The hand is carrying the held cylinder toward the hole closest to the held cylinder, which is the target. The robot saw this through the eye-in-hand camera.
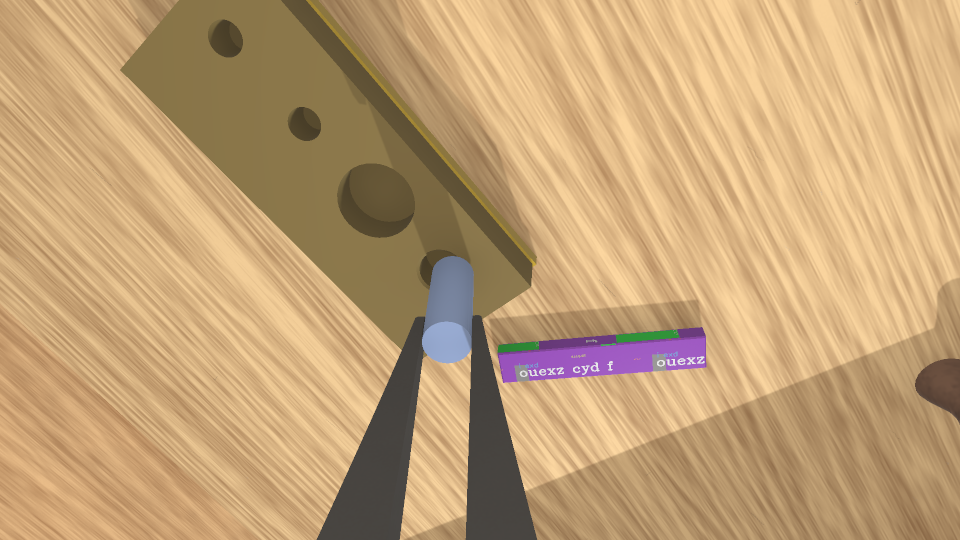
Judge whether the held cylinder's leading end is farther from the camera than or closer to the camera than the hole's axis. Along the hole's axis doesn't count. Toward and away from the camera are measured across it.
Closer

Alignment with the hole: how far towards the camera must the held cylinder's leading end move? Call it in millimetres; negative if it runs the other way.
-2.1

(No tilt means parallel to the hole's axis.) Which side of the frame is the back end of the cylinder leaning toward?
Right
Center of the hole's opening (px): (441, 272)
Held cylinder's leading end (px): (452, 274)
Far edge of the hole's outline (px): (435, 290)
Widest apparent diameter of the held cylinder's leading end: 41 px
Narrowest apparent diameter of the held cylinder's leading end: 36 px
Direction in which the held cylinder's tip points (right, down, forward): [0.00, -0.46, 0.89]
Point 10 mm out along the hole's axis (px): (436, 284)
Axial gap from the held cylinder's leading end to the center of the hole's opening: 3.0 mm
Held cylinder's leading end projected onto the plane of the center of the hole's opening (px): (454, 271)
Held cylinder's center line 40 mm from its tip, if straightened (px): (435, 333)
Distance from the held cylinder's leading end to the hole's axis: 5.1 mm
